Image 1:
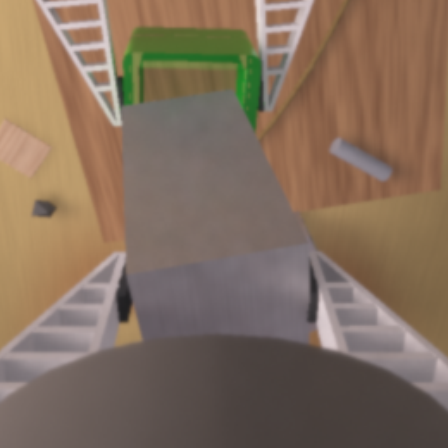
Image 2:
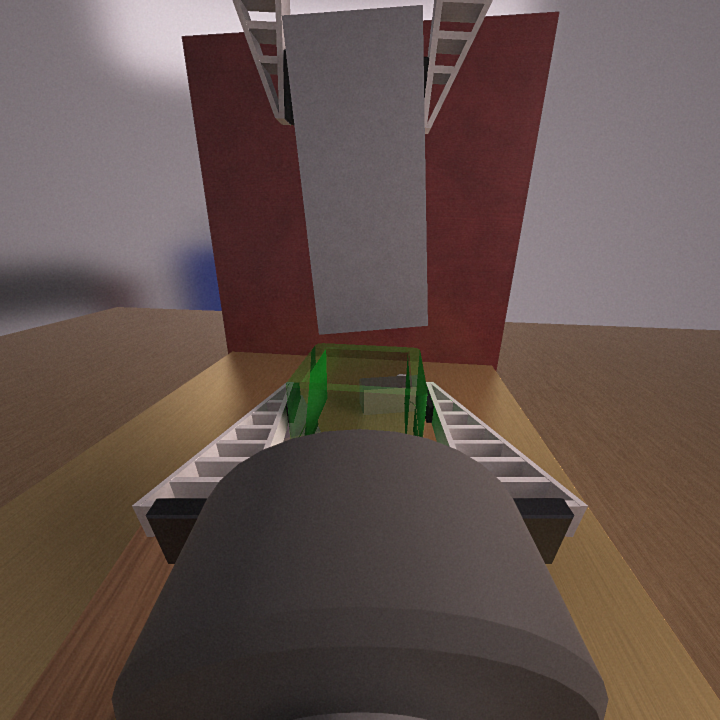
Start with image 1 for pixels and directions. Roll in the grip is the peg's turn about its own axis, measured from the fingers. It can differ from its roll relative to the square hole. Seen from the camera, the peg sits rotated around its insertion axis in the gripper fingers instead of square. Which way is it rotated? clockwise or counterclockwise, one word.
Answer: counterclockwise
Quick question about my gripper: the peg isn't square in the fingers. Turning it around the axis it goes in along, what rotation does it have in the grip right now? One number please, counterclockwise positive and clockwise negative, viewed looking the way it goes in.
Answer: 5.2°
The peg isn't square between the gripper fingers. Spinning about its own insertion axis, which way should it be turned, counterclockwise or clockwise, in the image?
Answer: clockwise
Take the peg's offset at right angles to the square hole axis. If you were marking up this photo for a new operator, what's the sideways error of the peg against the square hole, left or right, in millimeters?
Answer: Left, 3.0 mm
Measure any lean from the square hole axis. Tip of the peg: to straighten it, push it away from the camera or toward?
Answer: Away
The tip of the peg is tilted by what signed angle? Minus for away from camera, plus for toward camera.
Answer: +3.9°
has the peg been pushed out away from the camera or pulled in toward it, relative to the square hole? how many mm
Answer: pushed out away from the camera, 3.9 mm
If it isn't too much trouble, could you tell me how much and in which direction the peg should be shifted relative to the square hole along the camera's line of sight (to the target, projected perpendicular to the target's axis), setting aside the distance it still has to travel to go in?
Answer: 3.9 mm toward the camera
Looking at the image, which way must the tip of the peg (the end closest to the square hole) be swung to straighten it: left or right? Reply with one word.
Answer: right
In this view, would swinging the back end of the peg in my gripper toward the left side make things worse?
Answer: No
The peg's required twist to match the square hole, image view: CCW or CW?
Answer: CW
